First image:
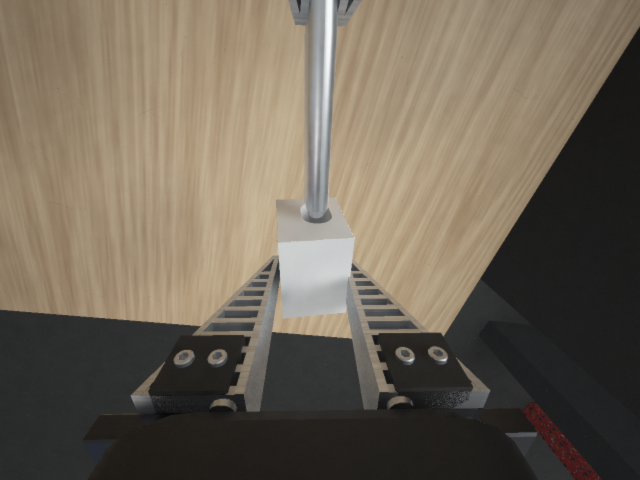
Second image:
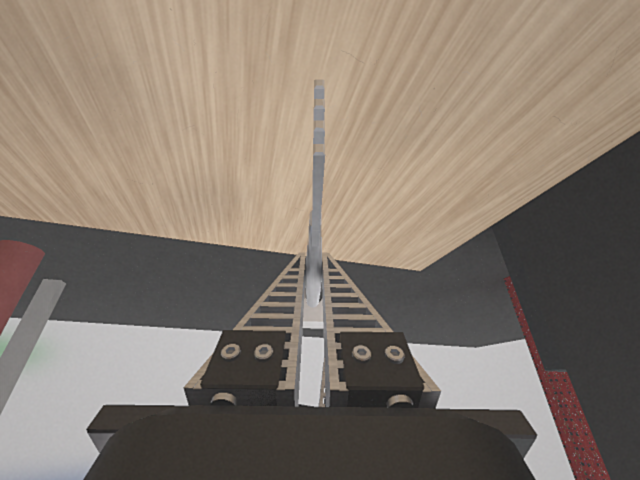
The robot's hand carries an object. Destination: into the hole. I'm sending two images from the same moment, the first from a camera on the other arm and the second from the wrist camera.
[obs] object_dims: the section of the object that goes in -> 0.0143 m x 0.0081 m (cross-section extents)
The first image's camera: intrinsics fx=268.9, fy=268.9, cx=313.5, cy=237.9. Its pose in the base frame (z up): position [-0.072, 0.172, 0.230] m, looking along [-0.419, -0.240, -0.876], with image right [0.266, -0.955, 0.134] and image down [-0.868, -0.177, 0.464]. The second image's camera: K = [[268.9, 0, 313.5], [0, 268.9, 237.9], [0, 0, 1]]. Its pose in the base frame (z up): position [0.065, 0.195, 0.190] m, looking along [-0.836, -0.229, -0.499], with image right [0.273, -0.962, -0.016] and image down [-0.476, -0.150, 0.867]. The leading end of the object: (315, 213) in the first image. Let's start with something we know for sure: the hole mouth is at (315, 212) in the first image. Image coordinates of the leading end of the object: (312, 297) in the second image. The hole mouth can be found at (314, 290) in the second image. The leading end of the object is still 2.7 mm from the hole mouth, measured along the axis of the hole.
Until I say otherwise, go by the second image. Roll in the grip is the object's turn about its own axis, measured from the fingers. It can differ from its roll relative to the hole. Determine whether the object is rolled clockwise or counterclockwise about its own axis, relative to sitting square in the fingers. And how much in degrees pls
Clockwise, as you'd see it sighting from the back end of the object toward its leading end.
0 degrees
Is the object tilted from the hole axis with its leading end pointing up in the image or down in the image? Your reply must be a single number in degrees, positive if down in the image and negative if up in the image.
0
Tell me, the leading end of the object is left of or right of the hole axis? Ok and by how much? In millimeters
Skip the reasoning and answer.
left, 1.0 mm
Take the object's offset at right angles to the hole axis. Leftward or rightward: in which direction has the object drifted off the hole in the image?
Leftward
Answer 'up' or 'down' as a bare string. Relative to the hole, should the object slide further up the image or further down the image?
up
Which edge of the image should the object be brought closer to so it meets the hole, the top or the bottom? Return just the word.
top
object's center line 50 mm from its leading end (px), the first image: (319, 60)
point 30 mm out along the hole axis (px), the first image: (317, 137)
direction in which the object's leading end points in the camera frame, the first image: [-0.02, 0.84, 0.54]
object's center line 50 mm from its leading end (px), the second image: (313, 276)
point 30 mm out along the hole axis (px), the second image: (314, 278)
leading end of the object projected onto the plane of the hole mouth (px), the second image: (312, 298)
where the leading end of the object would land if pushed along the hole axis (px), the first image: (315, 219)
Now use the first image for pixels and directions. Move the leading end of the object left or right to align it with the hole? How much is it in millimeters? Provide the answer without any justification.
0.0 mm
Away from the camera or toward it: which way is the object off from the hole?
toward
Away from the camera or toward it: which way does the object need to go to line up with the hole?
away
